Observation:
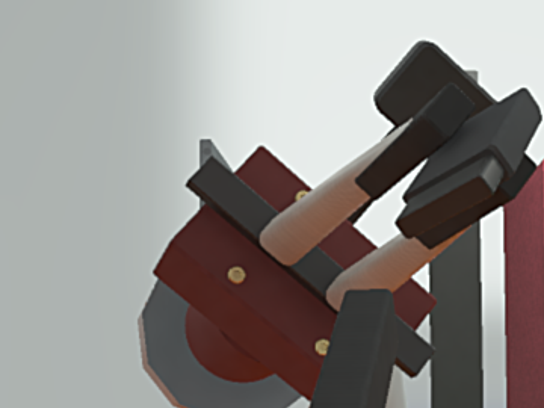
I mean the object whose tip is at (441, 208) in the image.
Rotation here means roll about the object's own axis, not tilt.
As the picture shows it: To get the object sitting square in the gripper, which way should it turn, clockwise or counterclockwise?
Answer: counterclockwise
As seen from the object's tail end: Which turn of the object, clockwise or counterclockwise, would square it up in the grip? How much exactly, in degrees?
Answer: clockwise, 12°
